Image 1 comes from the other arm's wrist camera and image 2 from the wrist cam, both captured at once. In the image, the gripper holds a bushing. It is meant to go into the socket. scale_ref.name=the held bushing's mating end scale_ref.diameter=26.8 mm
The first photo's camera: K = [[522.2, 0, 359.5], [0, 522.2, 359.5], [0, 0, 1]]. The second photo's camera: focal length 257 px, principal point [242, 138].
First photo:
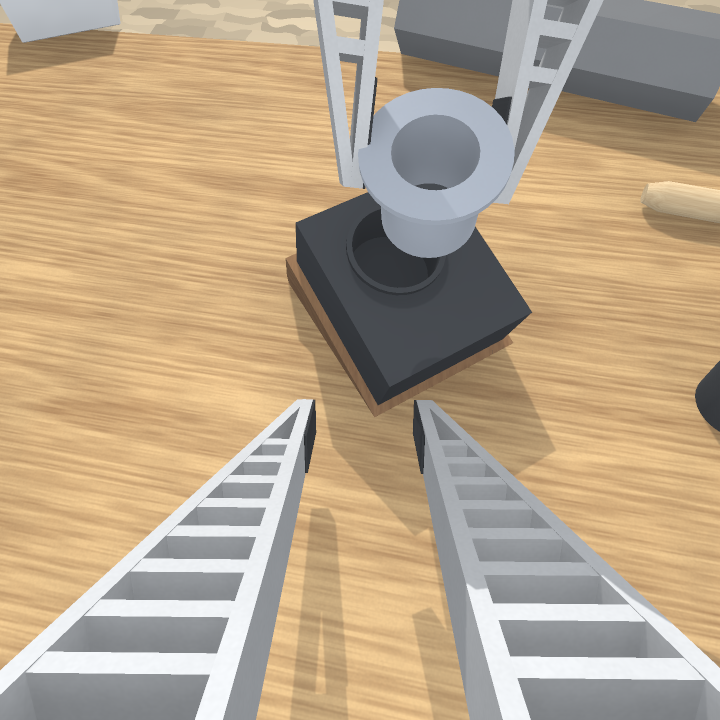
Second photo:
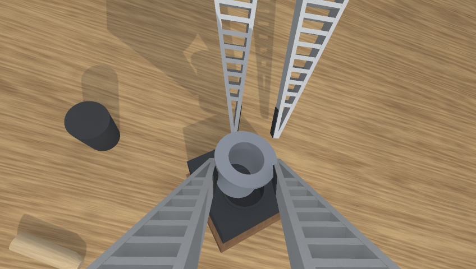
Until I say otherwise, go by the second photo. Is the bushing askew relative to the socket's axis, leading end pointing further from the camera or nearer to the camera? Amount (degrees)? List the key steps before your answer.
Leading end at [236, 178]
20 mm back along its center line: [243, 163]
If it were straight, that would be at [237, 163]
The difference has a component of 1.2 px further from the camera
At about 1.53 px/mm, that's 1.2 / 1.53 = 0.8 mm
Its tail end leans asin(0.8 / 20) = 2° that way, so its leading end points nearer to the camera
=> nearer, 2 degrees

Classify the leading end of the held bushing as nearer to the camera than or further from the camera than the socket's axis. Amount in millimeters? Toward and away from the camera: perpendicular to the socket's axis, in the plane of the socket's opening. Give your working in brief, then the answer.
The second photo: leading end at [236, 178], socket at [244, 187]
The first photo: leading end at [428, 214], socket at [396, 246]
Let g be the gap along the axis, d the offset away from the second photo's camera, and s the offset to the right in the second photo
s ≈ -6.1 mm
In the second photo it looks 4.8 mm out along the axis: 0.38 g + 0.92 d + 0.04 s = 4.8
In the first photo it looks 11.1 mm out along the axis: 0.51 g - 0.84 d - 0.16 s = 11.1
Solving: g = 17.2 mm, d = -1.6 mm
=> nearer, 1.6 mm

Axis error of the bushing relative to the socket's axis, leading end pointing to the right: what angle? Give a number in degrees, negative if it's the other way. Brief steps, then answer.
Leading end at [236, 178]
20 mm back along its center line: [243, 163]
If it were straight, that would be at [237, 163]
The difference has a component of 5.7 px to the right
At about 1.72 px/mm, that's 5.7 / 1.72 = 3.3 mm
Its tail end leans asin(3.3 / 20) = 9° that way, so its leading end points to the left
=> -9

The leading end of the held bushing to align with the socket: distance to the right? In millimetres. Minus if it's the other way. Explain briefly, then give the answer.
Leading end at [236, 178], socket at [244, 187]
Gap along the axis ≈ 17.1 mm
Pushed straight in, it lands at [235, 188]
Its miss has a component of 8.7 px to the left
Scale that way ≈ 1.42 px/mm
Offset = 8.7 / 1.42 = 6.1 mm
=> 6.1
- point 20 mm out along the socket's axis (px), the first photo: [408, 210]
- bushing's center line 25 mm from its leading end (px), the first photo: [434, 158]
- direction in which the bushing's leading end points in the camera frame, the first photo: [0.07, 0.27, 0.96]
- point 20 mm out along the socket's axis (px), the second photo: [246, 175]
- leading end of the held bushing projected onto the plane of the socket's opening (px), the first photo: [416, 245]

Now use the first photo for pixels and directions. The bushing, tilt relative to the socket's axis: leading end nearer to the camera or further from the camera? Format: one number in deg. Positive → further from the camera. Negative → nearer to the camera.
4

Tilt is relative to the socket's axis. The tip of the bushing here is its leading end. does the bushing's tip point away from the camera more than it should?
yes
